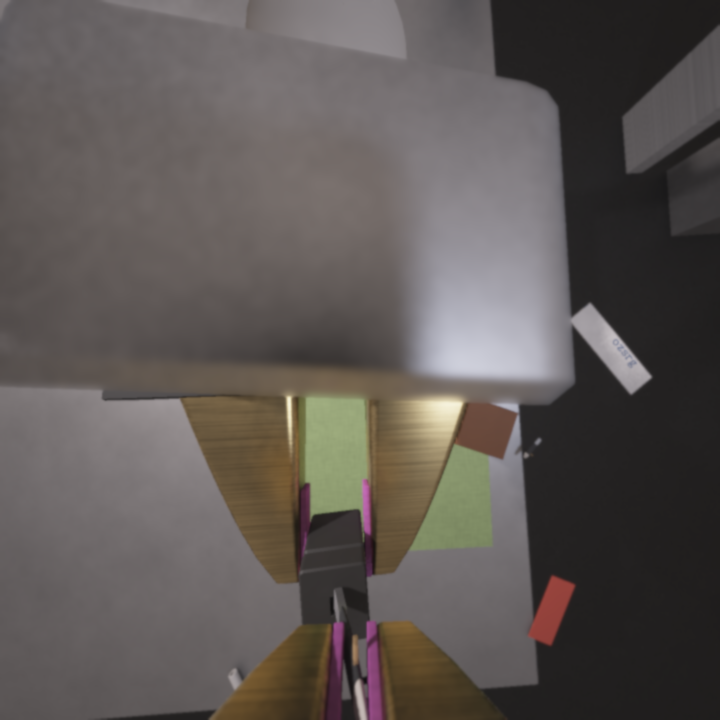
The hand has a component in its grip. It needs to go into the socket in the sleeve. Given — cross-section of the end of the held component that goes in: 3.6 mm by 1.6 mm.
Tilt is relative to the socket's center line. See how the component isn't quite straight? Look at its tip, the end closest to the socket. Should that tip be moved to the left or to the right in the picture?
Right
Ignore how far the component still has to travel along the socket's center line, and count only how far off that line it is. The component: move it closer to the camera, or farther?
Farther
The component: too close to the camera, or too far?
Too close
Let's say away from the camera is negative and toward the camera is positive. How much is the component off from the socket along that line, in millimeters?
+3.0 mm
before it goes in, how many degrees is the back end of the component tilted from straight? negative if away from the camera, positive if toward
+9°
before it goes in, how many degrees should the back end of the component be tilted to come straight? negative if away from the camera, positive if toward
-9°
